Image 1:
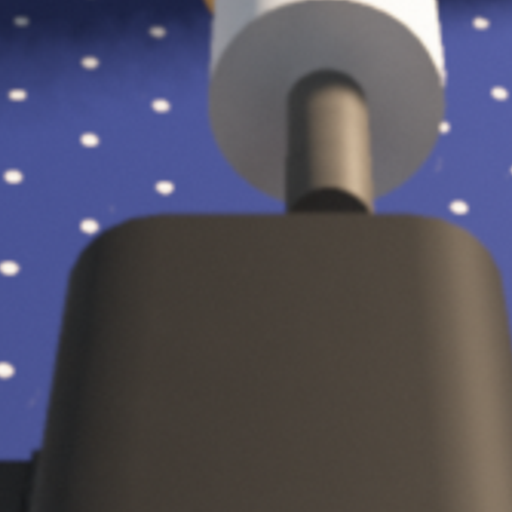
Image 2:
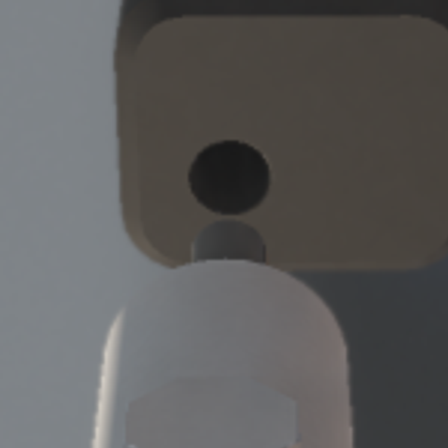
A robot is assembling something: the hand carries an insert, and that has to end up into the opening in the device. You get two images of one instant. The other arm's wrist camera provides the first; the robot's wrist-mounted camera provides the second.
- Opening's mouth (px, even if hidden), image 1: (336, 334)
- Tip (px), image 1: (329, 224)
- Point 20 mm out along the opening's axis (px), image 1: (330, 172)
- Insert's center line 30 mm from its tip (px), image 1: (324, 26)
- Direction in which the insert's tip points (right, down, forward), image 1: [0.00, 0.53, -0.85]
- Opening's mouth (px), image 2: (230, 177)
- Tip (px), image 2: (229, 251)
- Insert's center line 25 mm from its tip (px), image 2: (224, 430)
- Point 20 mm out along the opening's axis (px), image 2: (228, 298)
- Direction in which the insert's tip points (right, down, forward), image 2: [-0.03, -0.50, 0.87]
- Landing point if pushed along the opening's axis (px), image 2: (230, 175)
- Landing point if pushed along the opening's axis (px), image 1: (333, 334)
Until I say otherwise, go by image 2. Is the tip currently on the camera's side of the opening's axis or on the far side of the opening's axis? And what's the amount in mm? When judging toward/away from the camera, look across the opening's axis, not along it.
0 mm
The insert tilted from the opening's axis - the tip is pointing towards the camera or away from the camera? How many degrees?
0 degrees
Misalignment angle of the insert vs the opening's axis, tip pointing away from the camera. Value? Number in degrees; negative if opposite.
0
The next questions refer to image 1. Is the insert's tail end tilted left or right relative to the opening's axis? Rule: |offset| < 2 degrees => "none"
none
